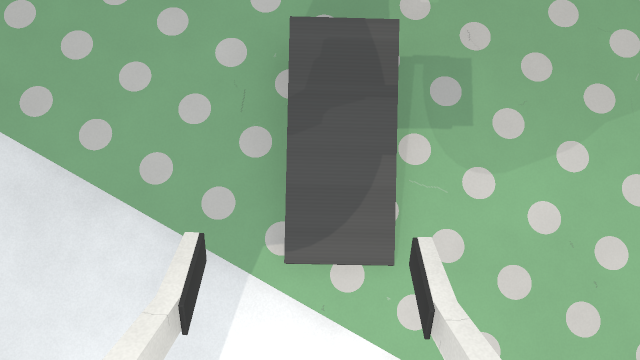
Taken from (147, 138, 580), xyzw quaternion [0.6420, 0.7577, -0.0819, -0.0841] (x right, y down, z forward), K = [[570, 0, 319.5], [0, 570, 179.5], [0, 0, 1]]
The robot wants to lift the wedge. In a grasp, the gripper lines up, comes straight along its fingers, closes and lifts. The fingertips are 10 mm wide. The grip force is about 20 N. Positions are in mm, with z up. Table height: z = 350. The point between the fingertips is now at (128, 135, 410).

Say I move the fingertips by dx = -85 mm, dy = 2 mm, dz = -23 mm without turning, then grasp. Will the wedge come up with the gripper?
No.

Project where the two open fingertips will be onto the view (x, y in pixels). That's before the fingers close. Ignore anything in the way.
(268, 27) and (432, 32)

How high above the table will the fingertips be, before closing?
36 mm

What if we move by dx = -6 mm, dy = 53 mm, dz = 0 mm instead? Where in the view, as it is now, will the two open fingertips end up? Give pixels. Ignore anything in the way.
(383, 257) and (586, 261)

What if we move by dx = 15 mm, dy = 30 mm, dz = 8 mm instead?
(295, 314) and (514, 318)

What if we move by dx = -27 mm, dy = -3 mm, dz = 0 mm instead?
(214, 157) and (411, 161)

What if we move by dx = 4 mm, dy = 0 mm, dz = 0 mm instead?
(202, 261) and (408, 265)
